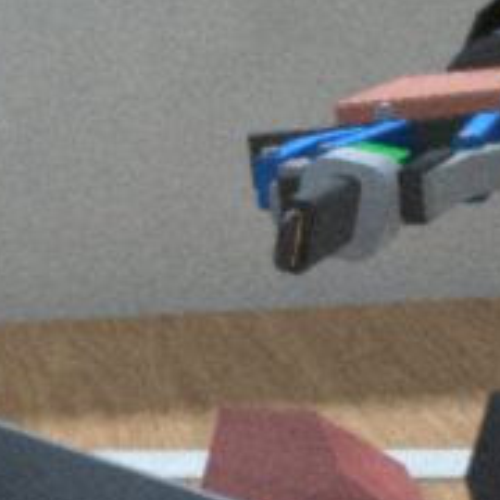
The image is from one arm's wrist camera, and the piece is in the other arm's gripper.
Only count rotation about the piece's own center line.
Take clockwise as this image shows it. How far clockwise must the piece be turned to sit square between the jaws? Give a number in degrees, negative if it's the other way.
-16

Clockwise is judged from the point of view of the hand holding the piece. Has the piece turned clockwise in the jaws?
No
